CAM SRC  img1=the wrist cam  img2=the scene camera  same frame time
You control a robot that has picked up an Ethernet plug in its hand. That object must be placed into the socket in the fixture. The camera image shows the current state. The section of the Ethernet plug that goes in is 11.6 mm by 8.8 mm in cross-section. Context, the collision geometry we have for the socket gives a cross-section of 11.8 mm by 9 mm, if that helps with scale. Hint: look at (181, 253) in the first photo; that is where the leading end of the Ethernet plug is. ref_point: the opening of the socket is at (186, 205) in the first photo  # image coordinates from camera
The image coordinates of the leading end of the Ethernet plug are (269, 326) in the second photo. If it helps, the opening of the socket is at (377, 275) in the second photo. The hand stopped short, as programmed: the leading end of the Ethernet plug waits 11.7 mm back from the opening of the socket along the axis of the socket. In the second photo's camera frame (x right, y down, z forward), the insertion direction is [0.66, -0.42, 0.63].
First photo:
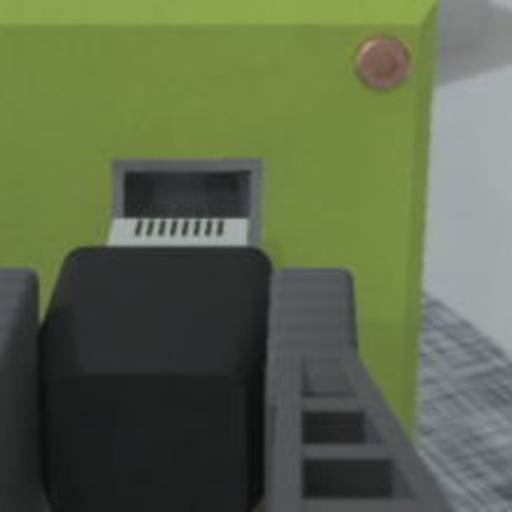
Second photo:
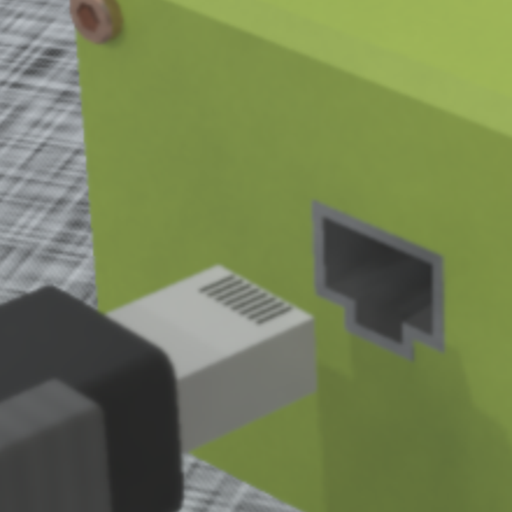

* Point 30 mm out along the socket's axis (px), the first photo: (207, 358)
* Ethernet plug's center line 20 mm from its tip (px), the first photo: (163, 358)
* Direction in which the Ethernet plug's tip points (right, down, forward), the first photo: [0.00, -0.19, 0.98]
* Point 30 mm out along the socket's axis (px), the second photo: (111, 436)
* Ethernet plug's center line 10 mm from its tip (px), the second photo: (169, 371)
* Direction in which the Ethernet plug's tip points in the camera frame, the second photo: [0.74, -0.35, 0.57]
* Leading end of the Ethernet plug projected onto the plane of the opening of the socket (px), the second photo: (368, 267)
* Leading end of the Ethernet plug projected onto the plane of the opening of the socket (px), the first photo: (175, 201)

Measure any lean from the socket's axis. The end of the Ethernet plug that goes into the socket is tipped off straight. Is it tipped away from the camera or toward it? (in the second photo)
toward

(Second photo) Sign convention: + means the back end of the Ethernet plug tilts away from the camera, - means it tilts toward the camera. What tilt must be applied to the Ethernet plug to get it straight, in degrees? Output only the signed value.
-4

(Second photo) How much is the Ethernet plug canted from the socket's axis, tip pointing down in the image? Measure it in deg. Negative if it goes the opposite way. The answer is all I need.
+5

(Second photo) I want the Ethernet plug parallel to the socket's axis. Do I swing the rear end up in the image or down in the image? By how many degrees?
5° down

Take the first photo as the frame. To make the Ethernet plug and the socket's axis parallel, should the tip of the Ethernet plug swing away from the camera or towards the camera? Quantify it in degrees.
2° towards

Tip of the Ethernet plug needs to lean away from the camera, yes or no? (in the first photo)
No

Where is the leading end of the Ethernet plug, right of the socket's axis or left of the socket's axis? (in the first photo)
Left

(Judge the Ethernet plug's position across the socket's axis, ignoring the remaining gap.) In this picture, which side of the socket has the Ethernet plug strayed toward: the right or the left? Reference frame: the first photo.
It has strayed toward the left.
